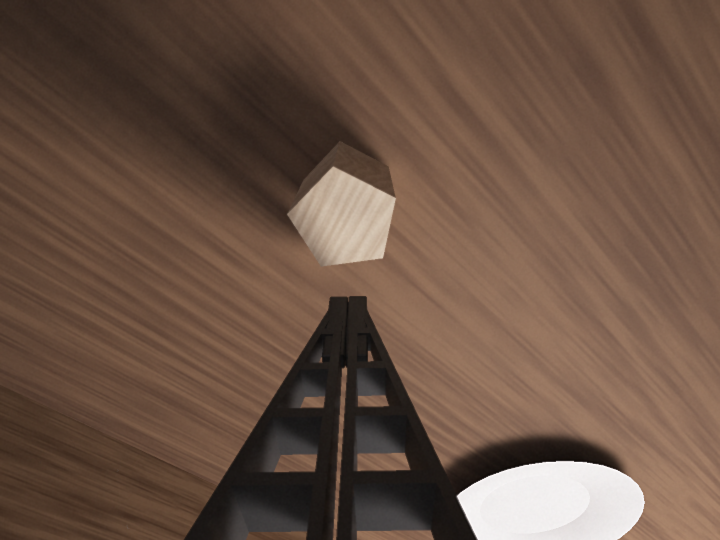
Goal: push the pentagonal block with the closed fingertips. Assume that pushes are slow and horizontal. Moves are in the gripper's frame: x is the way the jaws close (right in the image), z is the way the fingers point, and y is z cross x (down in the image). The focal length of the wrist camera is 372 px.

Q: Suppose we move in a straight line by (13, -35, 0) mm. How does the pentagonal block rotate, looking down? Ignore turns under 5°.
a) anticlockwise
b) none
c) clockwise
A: a

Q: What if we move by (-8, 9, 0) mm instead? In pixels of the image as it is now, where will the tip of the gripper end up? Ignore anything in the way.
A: (333, 317)
